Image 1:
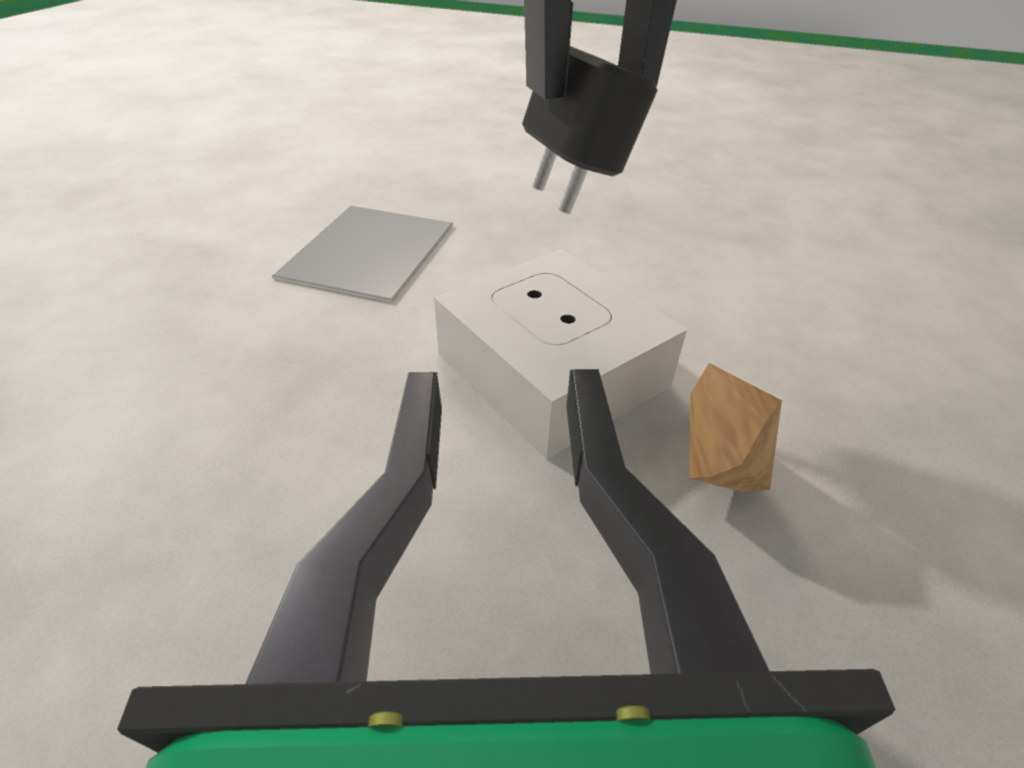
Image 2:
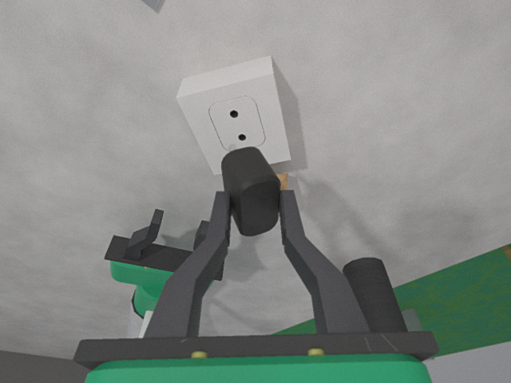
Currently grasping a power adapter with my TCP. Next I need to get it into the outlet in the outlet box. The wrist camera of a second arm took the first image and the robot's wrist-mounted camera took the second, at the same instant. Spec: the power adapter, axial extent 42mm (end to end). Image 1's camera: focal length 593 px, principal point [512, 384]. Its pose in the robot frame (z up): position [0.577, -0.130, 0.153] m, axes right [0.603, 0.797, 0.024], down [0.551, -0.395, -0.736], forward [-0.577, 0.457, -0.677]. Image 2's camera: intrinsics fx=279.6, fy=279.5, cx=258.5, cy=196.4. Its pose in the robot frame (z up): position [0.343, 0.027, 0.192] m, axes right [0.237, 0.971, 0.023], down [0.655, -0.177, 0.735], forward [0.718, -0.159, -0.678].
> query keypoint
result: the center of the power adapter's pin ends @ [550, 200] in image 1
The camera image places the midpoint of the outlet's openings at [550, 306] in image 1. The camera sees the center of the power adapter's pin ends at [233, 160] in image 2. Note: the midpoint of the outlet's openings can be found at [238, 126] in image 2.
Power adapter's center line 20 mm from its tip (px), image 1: [573, 137]
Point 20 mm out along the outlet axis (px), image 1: [554, 258]
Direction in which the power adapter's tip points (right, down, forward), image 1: [-0.33, 0.80, 0.51]
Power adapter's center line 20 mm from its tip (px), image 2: [244, 182]
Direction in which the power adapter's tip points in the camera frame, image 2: [-0.37, -0.66, 0.66]
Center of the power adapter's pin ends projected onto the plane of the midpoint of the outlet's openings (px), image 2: [235, 122]
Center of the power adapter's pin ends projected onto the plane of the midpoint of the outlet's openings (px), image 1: [542, 302]
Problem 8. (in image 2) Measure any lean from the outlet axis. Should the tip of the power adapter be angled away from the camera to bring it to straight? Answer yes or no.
no
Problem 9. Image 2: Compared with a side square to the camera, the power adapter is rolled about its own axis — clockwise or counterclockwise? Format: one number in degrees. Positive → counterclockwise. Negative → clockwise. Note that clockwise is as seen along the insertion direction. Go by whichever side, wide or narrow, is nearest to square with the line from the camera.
-18
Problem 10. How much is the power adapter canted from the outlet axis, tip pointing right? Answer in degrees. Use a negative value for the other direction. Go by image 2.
-20
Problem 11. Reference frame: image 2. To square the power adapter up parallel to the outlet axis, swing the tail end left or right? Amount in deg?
20° left
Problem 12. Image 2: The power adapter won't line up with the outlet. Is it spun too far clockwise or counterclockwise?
It's spun 14° too far clockwise.
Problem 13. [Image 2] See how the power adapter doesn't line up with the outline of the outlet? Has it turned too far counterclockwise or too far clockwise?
clockwise
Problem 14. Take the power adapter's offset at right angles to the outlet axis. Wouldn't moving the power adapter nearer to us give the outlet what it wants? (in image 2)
No
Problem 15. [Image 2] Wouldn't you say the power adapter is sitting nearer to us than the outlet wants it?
Yes
